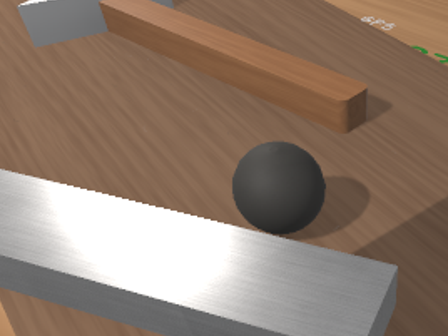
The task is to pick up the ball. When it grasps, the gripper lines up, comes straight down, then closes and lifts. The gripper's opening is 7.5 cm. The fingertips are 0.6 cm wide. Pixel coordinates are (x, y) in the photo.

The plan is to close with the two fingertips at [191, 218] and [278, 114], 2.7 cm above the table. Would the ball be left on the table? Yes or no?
Yes
